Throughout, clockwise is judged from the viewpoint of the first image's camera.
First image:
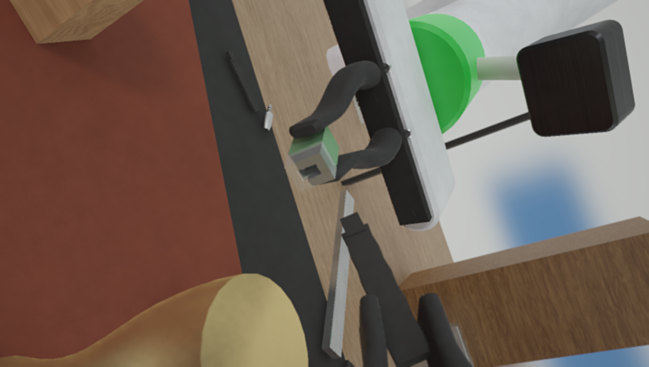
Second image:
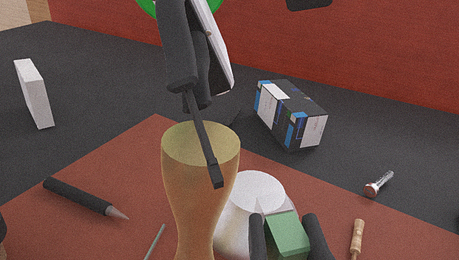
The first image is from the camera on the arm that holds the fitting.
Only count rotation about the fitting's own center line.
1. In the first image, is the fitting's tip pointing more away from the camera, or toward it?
Away
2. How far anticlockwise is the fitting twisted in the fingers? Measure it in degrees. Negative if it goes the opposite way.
18.2
